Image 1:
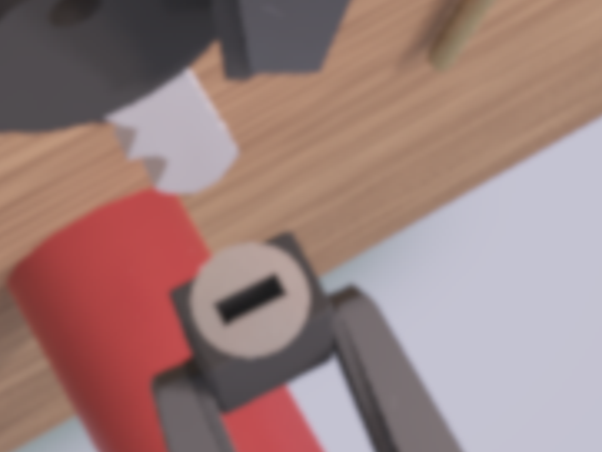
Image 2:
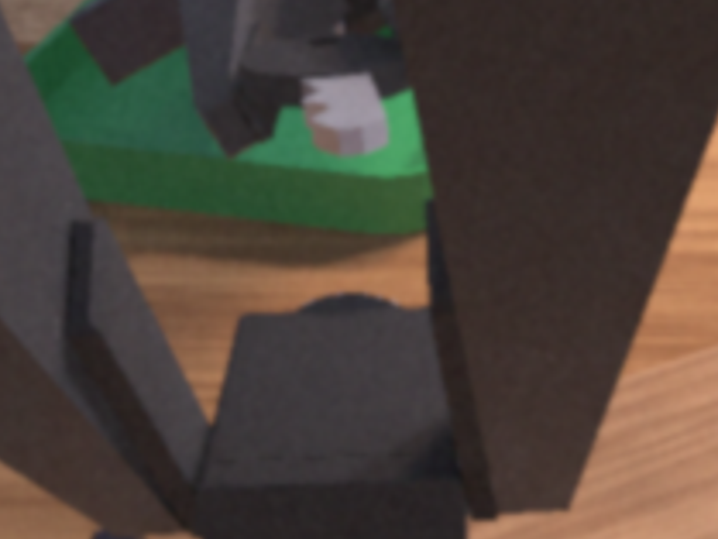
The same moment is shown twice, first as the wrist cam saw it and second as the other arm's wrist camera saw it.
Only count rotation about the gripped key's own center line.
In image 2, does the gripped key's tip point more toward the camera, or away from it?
toward
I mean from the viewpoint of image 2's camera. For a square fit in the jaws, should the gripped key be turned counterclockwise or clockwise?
counterclockwise
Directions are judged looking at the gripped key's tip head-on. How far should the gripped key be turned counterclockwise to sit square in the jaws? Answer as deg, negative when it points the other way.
25.8
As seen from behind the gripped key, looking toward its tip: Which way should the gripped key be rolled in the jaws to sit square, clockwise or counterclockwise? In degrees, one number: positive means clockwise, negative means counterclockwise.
25.8
